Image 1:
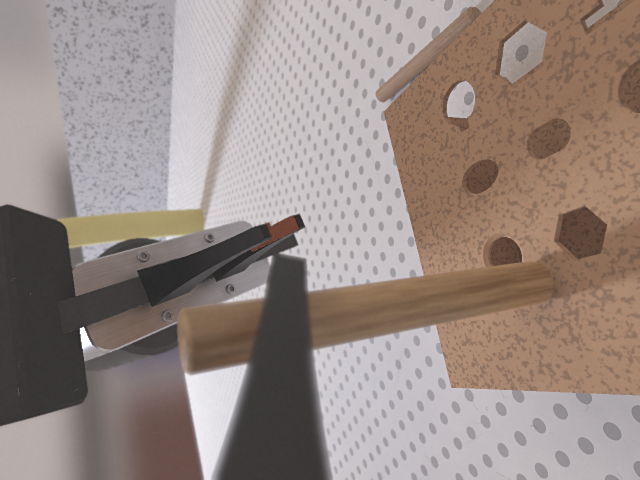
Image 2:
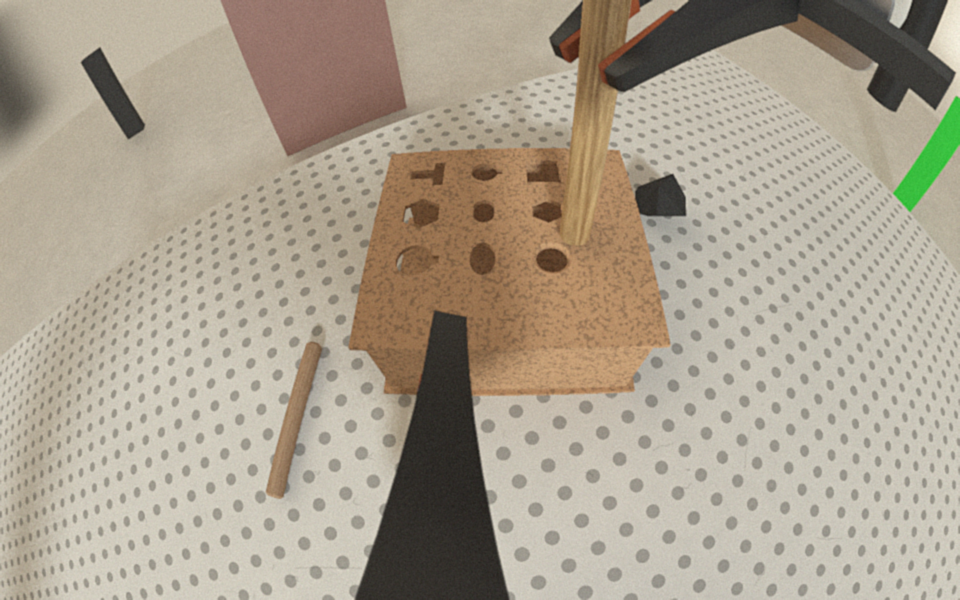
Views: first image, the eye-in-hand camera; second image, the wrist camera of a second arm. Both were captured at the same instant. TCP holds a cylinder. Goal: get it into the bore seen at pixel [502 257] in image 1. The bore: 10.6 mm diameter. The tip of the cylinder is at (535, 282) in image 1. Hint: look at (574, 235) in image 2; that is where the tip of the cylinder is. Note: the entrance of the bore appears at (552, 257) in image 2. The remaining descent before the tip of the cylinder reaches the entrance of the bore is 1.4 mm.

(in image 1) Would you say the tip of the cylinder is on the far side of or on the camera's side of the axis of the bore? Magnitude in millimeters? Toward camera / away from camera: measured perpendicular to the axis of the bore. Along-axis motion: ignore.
9 mm to the camera's side

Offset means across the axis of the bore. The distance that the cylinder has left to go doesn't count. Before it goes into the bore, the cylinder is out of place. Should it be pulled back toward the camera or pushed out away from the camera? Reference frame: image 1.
Pushed out

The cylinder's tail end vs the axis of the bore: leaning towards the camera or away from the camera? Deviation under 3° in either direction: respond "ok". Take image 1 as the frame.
ok

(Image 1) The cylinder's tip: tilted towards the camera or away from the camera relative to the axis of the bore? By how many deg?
0.2° away

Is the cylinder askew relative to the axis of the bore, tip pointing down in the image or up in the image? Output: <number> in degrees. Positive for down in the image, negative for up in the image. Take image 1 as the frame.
0.2

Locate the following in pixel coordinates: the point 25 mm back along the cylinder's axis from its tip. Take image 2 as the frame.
(583, 179)

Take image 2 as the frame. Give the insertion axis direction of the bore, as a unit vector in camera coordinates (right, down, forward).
[0.06, 0.52, 0.85]

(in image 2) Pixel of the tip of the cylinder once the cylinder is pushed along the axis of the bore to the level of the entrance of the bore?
(574, 237)

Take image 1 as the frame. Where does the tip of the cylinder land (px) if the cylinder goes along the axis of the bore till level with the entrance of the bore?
(539, 281)

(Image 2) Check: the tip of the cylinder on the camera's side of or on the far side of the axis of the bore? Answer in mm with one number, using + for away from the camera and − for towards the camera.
10

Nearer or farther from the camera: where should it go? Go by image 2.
nearer
